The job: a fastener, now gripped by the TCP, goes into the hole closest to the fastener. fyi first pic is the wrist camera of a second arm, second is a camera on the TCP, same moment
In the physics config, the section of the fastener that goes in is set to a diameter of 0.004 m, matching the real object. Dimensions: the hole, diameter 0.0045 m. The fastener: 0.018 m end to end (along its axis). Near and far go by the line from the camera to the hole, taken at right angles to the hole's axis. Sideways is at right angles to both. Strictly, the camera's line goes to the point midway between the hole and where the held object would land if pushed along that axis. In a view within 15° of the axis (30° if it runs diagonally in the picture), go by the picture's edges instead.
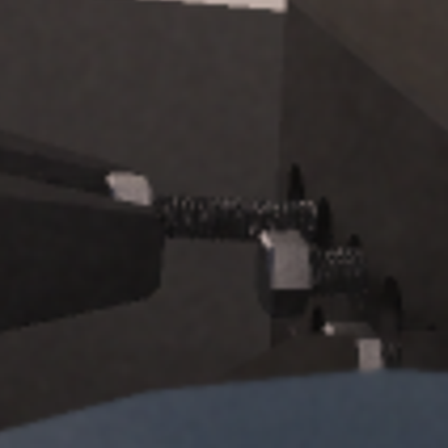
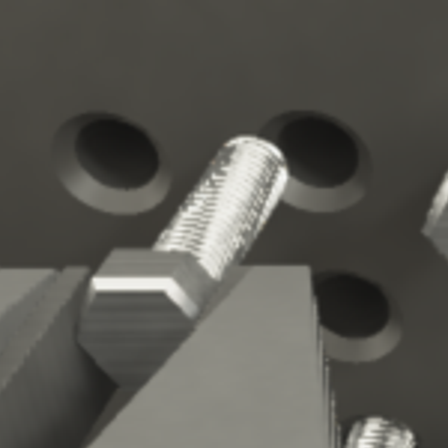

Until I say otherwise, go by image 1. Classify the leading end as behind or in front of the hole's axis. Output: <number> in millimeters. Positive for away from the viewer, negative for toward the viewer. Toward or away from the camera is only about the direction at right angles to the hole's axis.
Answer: 3.1
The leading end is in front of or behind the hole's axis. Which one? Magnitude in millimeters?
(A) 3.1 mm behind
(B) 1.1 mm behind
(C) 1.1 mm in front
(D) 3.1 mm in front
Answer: A
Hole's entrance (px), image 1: x=323, y=232
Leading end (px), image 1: x=312, y=224
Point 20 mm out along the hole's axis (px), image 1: x=94, y=237
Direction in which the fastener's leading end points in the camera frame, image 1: [0.95, 0.04, 0.30]
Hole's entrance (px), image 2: x=313, y=161
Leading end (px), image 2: x=253, y=168
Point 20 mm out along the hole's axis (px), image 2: x=207, y=377
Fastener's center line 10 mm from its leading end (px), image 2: x=197, y=255
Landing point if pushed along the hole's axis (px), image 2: x=254, y=165
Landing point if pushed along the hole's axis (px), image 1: x=315, y=224
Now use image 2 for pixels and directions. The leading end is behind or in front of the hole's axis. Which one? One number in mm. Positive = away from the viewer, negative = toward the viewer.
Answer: 1.9
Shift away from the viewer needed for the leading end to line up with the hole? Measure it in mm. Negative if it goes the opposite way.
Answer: -1.9
